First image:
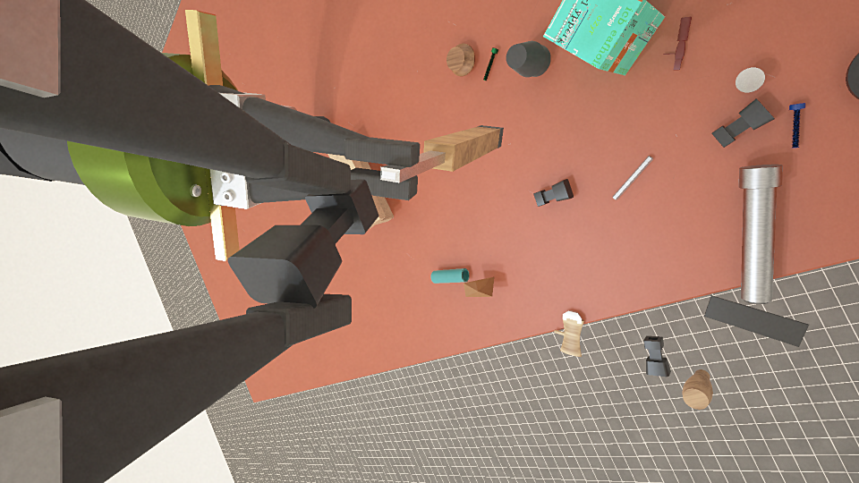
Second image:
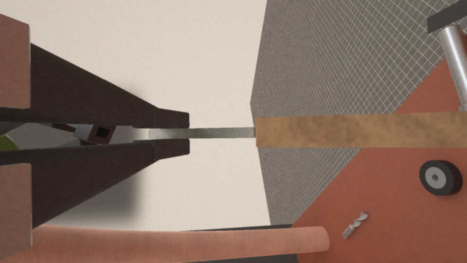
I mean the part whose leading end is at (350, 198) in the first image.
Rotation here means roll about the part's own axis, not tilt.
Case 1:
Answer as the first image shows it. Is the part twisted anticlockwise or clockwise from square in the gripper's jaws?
Clockwise
